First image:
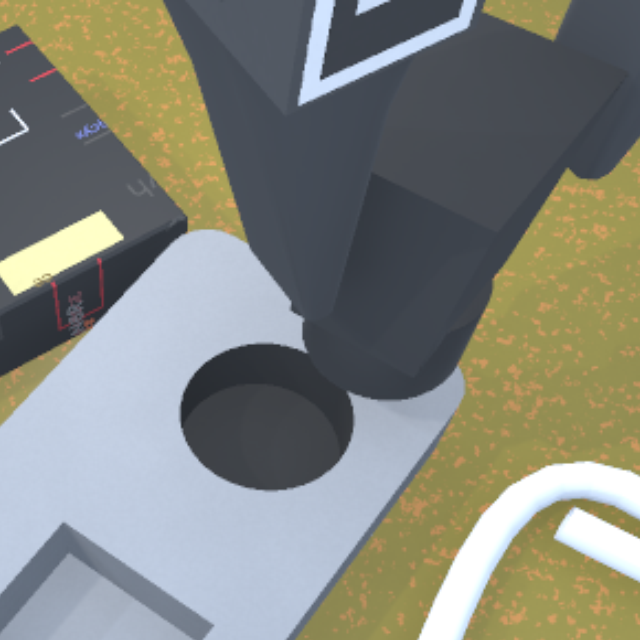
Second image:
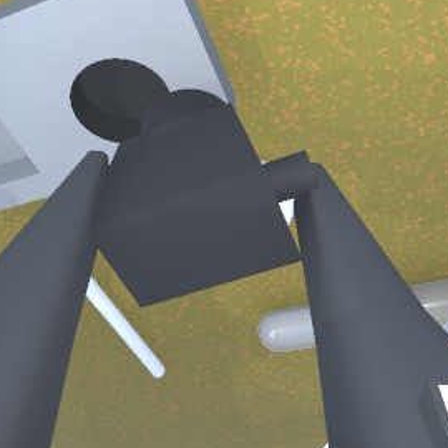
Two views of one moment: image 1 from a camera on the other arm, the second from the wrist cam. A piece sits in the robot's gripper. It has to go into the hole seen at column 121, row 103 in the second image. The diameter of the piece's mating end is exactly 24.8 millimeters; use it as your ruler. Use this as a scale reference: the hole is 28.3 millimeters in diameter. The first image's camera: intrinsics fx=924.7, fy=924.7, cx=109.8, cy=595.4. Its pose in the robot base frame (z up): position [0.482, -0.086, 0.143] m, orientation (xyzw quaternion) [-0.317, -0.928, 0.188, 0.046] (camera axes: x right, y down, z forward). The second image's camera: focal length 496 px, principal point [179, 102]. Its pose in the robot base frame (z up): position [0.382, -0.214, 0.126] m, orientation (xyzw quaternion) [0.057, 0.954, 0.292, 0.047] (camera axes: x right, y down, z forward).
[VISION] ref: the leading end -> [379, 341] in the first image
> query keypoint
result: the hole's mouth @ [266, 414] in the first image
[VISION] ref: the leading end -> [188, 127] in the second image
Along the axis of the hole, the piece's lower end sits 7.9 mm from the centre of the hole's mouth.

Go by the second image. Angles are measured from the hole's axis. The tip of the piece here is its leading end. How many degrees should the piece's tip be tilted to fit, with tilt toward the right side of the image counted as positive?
4°
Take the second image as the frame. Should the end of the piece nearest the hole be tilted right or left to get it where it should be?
right
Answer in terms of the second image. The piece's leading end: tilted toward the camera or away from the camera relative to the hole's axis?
away
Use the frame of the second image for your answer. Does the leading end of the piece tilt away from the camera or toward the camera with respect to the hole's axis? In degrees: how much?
away, 4°
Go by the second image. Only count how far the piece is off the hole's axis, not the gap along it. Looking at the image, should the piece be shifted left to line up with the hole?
Yes
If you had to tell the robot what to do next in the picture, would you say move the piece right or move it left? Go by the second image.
I'd say move it left.
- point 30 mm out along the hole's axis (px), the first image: [294, 287]
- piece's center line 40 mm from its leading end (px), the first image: [467, 106]
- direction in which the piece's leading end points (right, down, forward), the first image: [-0.01, 0.46, 0.89]
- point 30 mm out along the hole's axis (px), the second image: [100, 178]
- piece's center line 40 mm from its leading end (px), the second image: [196, 243]
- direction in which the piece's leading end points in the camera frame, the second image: [-0.02, -0.51, 0.86]
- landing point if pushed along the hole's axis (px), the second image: [189, 110]
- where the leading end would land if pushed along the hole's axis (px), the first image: [367, 372]
